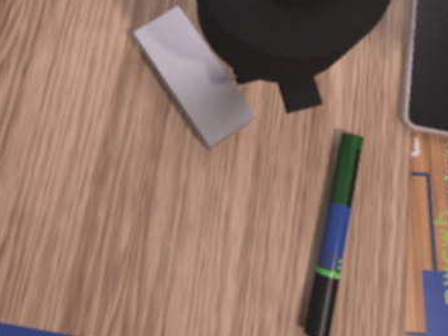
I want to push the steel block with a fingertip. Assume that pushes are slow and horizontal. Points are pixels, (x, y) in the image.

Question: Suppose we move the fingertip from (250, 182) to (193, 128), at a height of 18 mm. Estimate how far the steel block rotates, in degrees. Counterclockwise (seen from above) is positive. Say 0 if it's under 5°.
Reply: -16
